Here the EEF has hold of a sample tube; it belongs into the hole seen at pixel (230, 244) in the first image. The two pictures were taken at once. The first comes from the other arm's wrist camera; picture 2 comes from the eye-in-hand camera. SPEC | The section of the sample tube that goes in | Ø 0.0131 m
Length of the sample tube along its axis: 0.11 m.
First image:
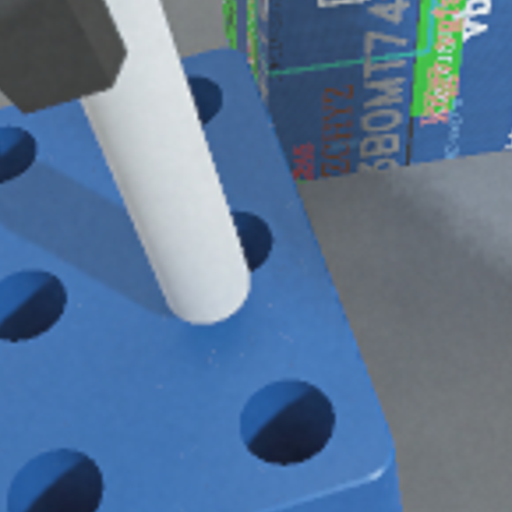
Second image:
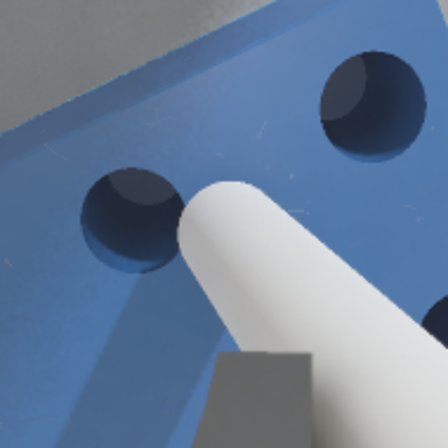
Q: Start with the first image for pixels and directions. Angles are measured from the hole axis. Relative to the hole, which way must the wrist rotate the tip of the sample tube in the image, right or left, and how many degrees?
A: Left, 3 degrees
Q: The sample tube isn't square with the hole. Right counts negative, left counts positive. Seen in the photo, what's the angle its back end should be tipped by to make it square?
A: -3°
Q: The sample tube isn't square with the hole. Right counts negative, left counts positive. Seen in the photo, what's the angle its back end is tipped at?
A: 3°
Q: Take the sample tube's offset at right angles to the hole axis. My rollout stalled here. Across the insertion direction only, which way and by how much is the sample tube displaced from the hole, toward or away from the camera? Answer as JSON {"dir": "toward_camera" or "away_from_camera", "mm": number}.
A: {"dir": "toward_camera", "mm": 10.9}
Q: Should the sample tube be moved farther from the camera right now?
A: Yes
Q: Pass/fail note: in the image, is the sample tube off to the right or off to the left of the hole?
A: Off to the left
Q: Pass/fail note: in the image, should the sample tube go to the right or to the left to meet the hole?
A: To the right
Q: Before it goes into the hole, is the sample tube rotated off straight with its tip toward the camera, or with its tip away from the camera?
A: It's rotated with its tip away from the camera.
